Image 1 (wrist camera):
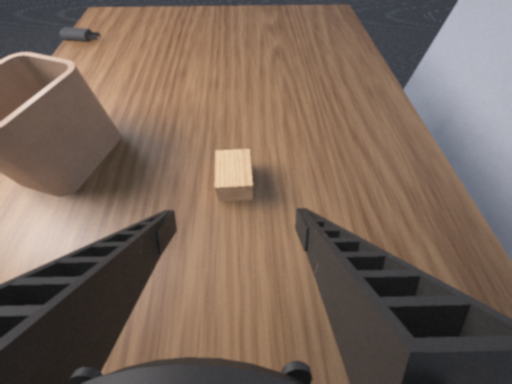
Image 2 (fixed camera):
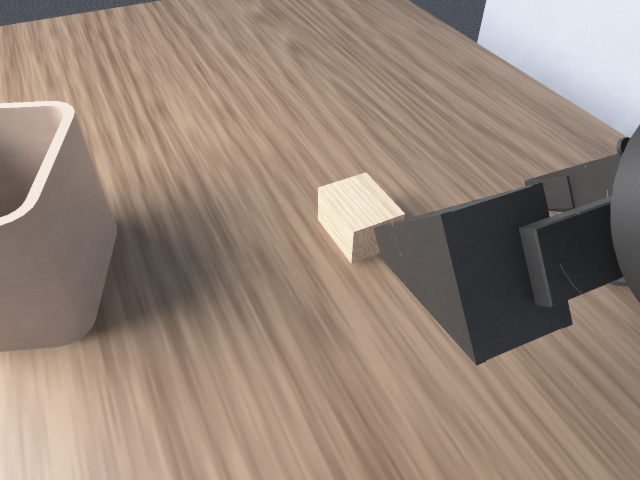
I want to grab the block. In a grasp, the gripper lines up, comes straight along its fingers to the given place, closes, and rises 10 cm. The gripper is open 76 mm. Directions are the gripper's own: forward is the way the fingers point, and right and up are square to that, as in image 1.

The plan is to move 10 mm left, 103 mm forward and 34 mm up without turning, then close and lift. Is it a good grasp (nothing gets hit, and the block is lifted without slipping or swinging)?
No

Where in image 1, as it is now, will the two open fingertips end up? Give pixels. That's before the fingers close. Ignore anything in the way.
(193, 145) and (268, 145)

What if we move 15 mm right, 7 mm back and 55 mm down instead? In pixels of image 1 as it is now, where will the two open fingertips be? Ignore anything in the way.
(204, 298) and (315, 295)

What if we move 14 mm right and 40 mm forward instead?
(209, 198) and (303, 197)

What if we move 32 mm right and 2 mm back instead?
(225, 221) and (345, 219)

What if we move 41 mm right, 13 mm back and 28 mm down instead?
(240, 269) and (361, 266)
